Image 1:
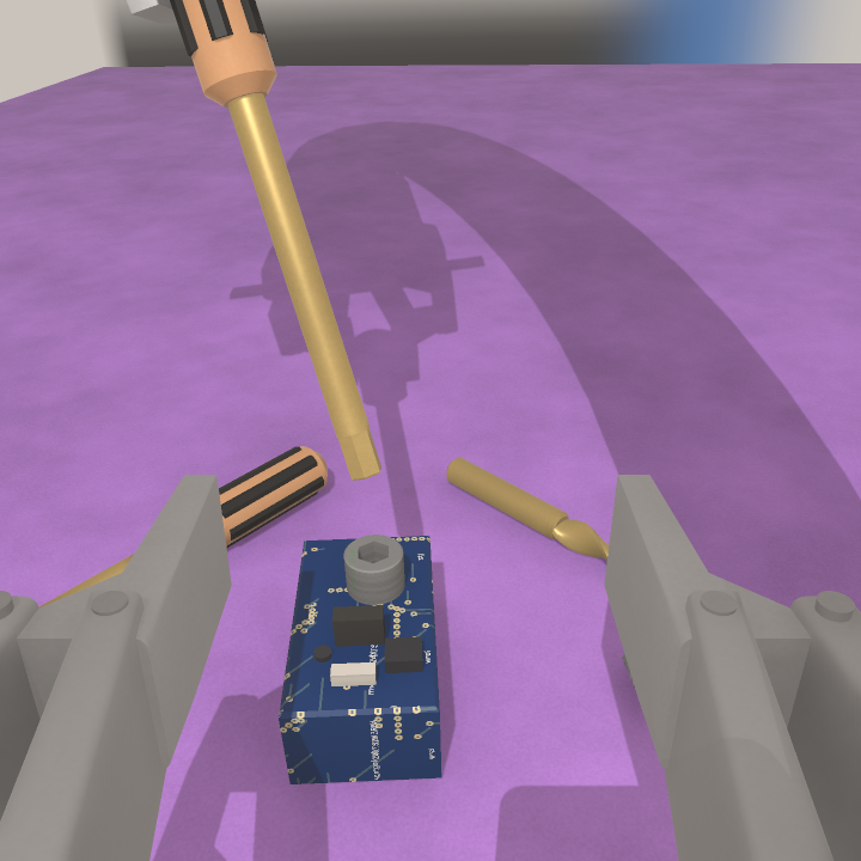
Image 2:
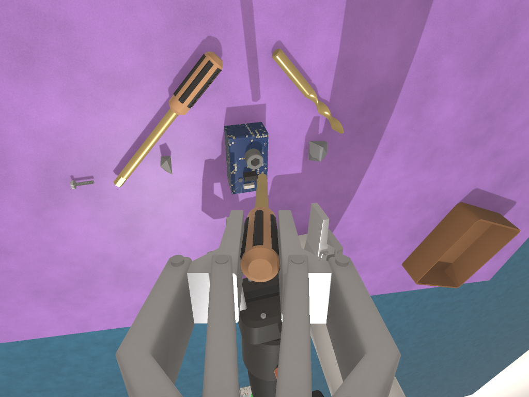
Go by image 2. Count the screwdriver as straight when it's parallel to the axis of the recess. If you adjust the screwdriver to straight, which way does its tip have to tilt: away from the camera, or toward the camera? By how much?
Toward the camera, 24 degrees
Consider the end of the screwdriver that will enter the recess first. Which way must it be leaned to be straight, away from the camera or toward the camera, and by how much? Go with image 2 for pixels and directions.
Toward the camera, 24°
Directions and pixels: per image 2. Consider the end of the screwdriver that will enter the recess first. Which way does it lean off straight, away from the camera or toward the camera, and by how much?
Away from the camera, 24°
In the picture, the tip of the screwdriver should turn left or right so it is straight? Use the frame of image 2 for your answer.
left
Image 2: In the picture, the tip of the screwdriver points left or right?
right
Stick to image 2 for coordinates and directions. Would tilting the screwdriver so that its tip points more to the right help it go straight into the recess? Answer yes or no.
no
